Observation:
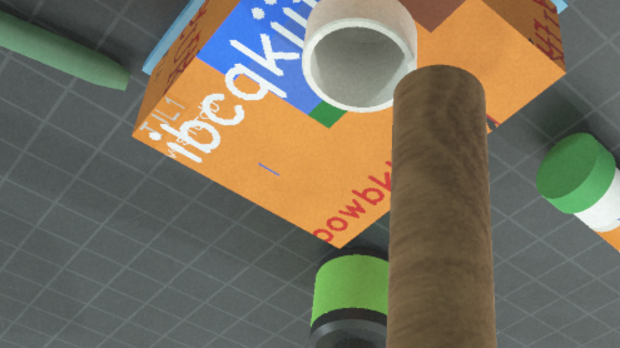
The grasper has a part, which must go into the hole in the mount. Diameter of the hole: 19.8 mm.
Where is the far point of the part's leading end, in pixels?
(435,129)

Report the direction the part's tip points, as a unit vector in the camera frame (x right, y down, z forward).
[0.00, -0.88, 0.47]

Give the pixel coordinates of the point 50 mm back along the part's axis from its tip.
(441,328)

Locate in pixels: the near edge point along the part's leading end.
(442,64)

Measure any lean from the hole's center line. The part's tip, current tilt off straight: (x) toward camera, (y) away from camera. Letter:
x

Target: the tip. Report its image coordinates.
(439,98)

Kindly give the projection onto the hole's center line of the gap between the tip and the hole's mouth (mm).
9 mm

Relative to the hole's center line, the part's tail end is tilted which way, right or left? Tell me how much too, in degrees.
Right, 0.8 degrees

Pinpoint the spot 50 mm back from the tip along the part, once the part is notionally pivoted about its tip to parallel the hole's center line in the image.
(440,309)

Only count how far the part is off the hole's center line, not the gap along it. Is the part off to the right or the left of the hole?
It's off to the right.

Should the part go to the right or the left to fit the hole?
It should go to the left.

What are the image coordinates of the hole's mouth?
(359,69)

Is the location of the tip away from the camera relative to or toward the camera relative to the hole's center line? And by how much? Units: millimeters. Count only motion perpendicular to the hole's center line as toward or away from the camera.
Toward, 1 mm

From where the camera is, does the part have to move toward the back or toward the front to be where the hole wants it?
back

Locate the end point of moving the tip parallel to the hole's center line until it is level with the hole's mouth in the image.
(439,68)

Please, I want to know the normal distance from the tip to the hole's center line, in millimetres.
16 mm
